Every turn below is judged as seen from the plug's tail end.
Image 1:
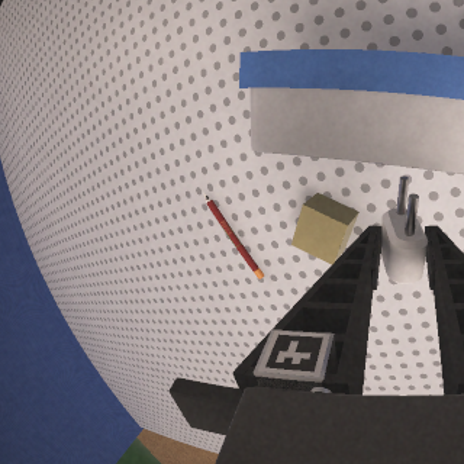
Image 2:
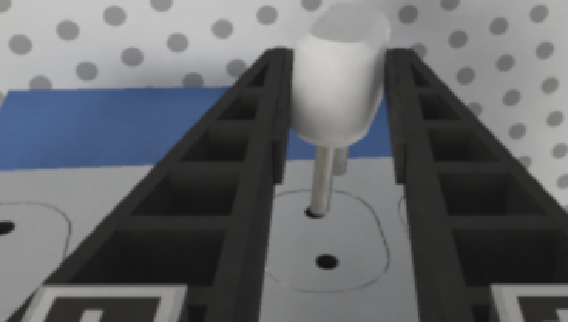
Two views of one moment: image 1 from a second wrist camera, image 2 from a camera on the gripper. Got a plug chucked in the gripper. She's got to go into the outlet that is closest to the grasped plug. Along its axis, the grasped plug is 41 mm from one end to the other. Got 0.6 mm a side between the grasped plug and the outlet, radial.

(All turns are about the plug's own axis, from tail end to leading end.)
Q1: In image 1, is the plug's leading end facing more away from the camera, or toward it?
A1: toward

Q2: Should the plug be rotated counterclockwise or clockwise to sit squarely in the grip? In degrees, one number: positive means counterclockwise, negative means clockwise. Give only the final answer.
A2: 12

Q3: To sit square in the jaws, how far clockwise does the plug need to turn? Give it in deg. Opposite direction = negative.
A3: -12
